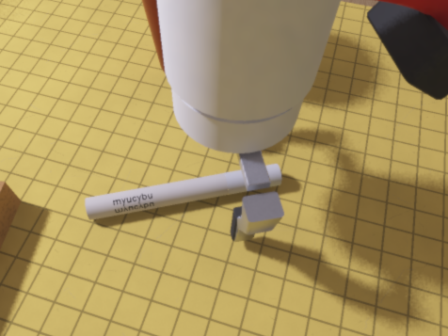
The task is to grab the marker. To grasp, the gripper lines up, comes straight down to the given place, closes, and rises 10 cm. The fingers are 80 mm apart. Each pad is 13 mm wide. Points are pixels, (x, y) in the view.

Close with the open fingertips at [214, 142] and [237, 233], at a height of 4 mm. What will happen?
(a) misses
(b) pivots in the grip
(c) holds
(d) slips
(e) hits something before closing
c
